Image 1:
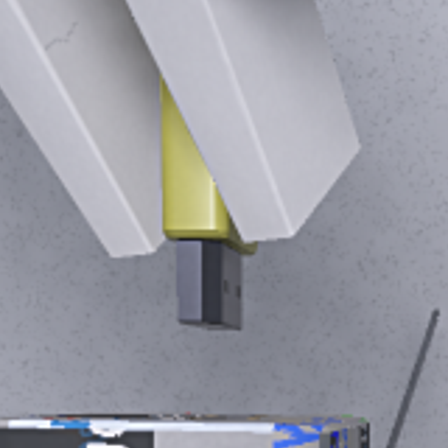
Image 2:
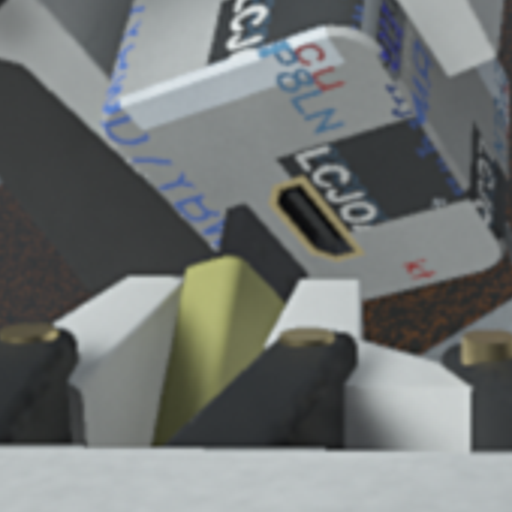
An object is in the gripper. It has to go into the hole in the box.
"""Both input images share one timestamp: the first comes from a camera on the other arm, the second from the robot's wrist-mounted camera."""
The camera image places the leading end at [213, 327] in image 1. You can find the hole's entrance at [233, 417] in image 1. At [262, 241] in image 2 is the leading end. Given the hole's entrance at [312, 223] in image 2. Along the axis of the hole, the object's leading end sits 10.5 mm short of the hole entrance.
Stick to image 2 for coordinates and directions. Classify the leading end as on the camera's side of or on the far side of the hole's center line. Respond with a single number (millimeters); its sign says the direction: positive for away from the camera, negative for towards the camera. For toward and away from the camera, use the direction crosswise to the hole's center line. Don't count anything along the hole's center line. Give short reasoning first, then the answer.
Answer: Image 2: leading end at [262, 241], hole at [312, 223]
Image 1: leading end at [213, 327], hole at [233, 417]
Let g be the gap along the axis, d the offset away from image 2's camera, and s the offset to the right in image 2
s ≈ -5.7 mm
In image 2 it looks 3.1 mm out along the axis: 0.77 g + 0.64 d + 0.02 s = 3.1
In image 1 it looks 10.3 mm out along the axis: 1.0 g + 0.02 d + 0.02 s = 10.3
Solving: g = 10.6 mm, d = -7.7 mm
Final answer: -7.7

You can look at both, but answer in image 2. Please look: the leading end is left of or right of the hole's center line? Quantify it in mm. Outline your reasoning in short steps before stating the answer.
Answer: Leading end at [262, 241], hole at [312, 223]
Gap along the axis ≈ 10.5 mm
Pushed straight in, it lands at [273, 176]
Its miss has a component of 45.7 px left
Scale that way ≈ 7.96 px/mm
Offset = 45.7 / 7.96 = 5.7 mm
Final answer: 5.7 mm left

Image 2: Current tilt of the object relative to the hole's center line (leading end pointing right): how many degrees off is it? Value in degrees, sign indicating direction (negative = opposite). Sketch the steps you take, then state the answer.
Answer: Leading end at [262, 241]
10 mm back along its center line: [251, 309]
If it were straight, that would be at [251, 309]
The difference has a component of 0.0 px right
At about 8.88 px/mm, that's 0.0 / 8.88 = 0.0 mm
Its tail end leans asin(0.0 / 10) = 0° that way
Final answer: 0
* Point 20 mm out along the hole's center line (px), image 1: [232, 253]
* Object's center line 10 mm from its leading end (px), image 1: [212, 237]
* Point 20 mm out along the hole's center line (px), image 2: [294, 350]
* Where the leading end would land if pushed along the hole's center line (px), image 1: [214, 419]
